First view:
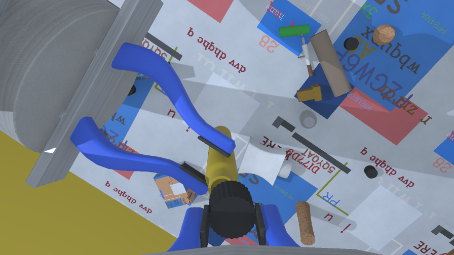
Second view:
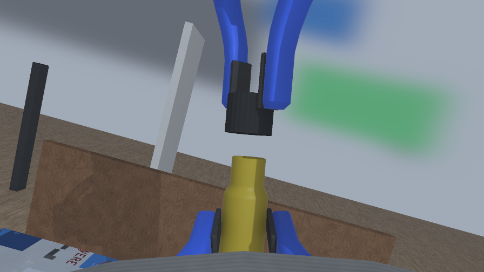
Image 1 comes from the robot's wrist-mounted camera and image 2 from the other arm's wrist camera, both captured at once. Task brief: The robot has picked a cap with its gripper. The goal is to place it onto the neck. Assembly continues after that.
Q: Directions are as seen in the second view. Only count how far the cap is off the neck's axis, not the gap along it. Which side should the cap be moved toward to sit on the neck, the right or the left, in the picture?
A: right
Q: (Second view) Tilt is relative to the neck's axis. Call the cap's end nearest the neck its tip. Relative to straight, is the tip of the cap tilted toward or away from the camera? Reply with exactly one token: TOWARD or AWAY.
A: TOWARD
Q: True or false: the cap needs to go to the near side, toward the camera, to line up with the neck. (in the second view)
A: True
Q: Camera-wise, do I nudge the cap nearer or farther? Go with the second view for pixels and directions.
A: nearer
